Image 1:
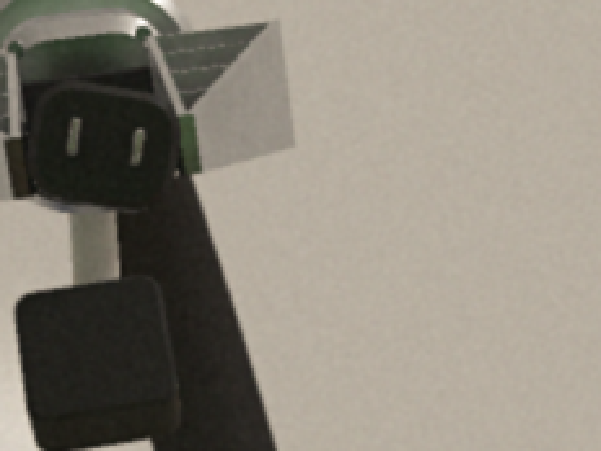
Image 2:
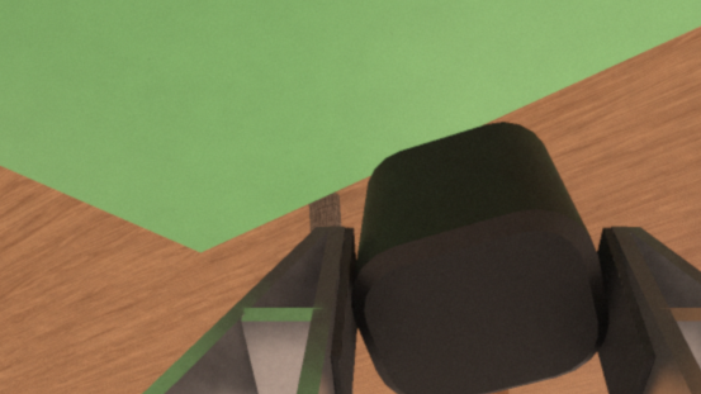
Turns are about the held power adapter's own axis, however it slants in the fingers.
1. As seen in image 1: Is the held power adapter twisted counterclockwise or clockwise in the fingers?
clockwise

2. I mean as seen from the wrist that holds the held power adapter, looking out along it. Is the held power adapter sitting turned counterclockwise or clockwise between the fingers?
counterclockwise

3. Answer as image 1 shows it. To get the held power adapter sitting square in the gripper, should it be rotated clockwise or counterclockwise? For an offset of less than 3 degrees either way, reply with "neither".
counterclockwise

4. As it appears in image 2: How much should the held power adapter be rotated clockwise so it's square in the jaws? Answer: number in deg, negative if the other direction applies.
+18
